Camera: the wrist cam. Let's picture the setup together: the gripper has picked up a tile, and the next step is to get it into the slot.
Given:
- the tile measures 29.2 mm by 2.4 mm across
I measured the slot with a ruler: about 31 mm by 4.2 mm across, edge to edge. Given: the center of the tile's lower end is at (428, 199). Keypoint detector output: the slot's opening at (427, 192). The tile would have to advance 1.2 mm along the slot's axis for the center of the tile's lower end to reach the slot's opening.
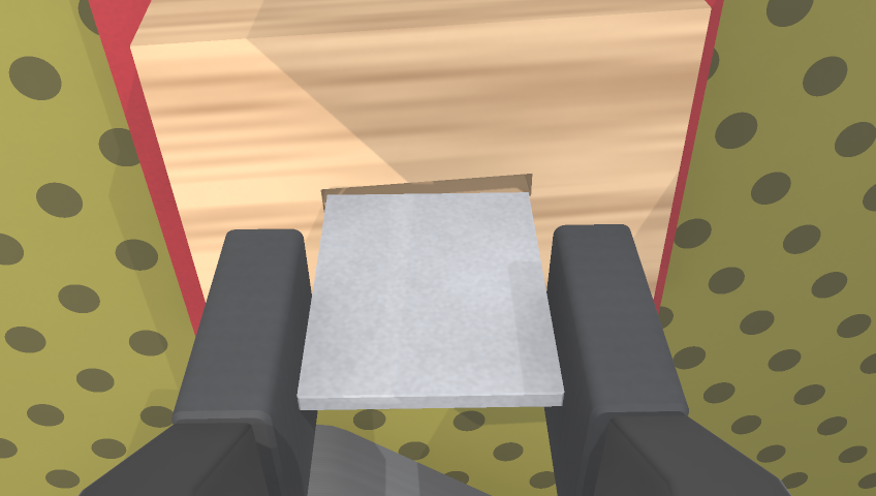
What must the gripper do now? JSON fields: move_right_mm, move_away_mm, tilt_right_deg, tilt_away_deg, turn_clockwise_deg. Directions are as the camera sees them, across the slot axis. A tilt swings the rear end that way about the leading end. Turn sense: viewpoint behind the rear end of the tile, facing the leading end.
{"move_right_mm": 0.1, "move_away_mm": -0.3, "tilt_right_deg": 4, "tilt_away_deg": 0, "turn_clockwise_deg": -1}
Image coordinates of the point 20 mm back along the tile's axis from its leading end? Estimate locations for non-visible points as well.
(429, 293)
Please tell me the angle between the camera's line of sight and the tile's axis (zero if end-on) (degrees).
36
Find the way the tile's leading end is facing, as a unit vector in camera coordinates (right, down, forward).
[-0.02, -0.64, 0.77]
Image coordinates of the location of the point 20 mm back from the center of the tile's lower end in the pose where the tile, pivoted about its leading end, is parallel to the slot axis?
(440, 292)
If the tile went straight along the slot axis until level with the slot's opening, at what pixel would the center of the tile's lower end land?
(427, 194)
